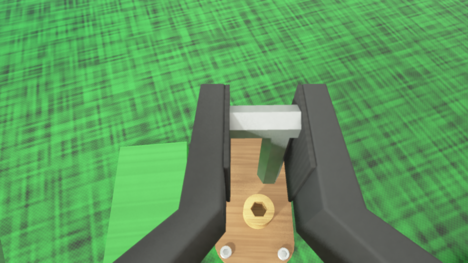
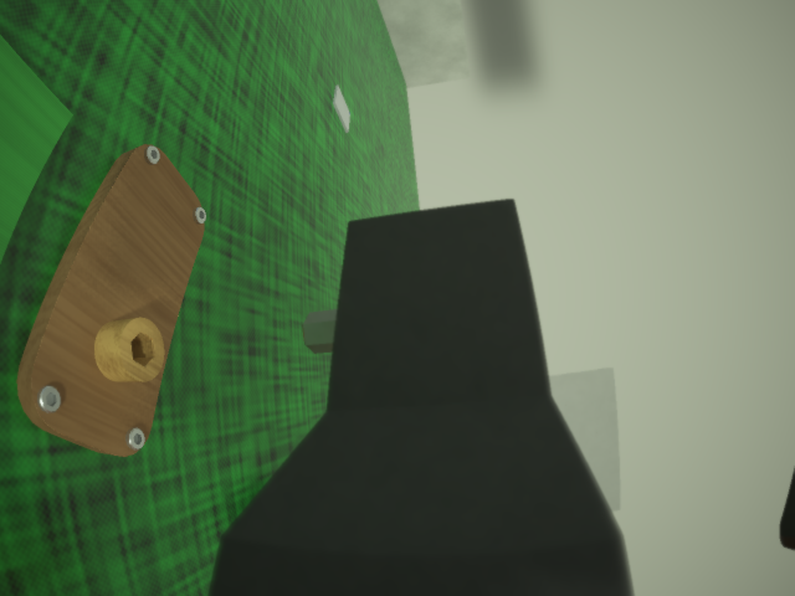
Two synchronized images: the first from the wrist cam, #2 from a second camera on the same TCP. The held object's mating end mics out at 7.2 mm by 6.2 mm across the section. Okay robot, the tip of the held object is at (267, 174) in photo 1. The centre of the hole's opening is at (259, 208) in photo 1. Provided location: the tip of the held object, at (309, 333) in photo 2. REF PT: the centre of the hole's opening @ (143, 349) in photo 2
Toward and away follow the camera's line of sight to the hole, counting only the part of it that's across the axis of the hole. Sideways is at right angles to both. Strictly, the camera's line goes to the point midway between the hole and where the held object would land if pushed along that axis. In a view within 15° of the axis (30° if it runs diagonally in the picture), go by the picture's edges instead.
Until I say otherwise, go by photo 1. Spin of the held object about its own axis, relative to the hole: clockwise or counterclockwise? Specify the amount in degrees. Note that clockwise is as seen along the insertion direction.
Counterclockwise, 2 degrees
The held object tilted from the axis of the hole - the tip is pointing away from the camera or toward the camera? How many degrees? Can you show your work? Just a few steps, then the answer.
Tip at (267, 174)
30 mm back along its center line: (280, 125)
If it were straight, that would be at (283, 125)
The difference has a component of 1.3 px toward the camera
At about 3.75 px/mm, that's 1.3 / 3.75 = 0.3 mm
Its rear end leans asin(0.3 / 30) = 1° that way, so its tip points away from the camera
So: Away, 1 degree
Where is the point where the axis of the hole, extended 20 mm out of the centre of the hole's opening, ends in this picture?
(263, 195)
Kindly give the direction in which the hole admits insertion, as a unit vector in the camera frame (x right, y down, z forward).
[0.00, 0.51, 0.86]
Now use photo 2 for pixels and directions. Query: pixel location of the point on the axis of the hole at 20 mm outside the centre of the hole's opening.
(211, 344)
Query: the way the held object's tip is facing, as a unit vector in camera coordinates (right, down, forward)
[-0.97, 0.12, 0.21]
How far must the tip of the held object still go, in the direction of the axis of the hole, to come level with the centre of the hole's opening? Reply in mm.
41.7 mm
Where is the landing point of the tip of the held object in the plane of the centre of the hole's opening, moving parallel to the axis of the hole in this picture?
(141, 347)
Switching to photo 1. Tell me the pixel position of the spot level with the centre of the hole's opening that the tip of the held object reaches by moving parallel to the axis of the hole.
(257, 208)
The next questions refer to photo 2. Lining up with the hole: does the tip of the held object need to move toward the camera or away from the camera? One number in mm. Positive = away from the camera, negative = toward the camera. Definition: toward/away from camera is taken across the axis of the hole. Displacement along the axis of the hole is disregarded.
0.4
